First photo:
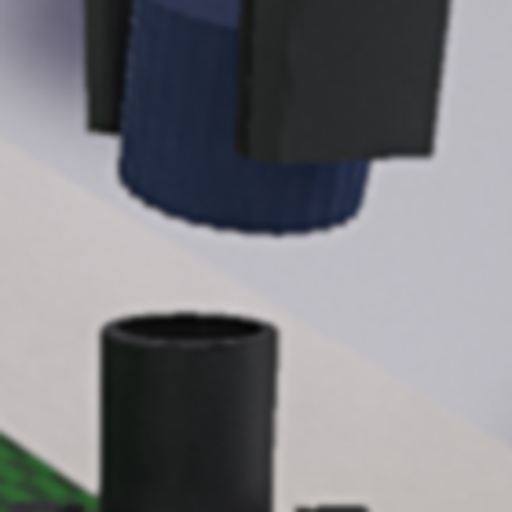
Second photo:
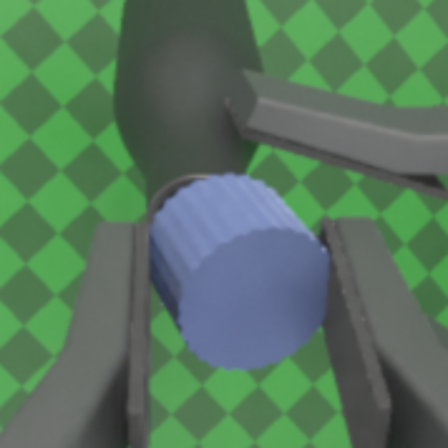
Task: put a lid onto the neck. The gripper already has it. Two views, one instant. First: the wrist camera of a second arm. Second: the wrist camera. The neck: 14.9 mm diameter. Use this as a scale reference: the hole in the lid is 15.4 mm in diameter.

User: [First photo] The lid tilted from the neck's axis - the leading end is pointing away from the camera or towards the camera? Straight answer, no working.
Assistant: Away
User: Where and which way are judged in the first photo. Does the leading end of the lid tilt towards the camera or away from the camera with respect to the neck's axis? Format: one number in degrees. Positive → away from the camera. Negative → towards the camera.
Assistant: 15.3
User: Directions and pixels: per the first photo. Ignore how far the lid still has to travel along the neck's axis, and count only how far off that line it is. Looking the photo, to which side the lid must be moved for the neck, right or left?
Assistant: Left
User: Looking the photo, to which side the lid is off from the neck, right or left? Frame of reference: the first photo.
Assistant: Right
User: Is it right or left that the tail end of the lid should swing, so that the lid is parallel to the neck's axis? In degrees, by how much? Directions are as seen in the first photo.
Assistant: Left, 6.6°
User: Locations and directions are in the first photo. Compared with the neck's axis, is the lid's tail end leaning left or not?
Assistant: No
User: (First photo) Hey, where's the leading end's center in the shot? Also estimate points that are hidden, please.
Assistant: (239, 185)
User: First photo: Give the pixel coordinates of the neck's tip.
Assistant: (189, 327)
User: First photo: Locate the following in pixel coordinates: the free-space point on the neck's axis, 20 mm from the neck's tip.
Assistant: (196, 69)
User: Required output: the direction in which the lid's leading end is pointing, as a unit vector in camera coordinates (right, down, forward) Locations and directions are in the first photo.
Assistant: [-0.09, 0.79, 0.61]
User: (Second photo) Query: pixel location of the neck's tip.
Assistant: (198, 224)
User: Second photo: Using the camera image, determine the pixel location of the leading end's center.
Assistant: (217, 243)
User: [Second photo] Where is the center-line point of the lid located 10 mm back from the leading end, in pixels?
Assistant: (244, 282)
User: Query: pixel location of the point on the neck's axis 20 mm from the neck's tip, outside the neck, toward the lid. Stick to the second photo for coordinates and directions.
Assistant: (204, 300)
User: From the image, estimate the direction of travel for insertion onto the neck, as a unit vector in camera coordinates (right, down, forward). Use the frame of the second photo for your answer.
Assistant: [-0.02, -0.52, 0.85]
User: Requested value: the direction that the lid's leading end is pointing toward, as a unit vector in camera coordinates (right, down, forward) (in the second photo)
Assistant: [-0.30, -0.50, 0.81]
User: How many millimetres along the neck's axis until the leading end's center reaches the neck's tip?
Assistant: 11 mm
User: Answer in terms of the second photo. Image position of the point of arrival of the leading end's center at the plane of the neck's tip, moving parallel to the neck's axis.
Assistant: (213, 204)
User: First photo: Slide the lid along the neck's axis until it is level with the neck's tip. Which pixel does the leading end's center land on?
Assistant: (234, 328)
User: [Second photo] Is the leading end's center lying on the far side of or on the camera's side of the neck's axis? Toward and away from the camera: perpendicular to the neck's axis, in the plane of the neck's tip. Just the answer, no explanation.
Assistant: Camera's side
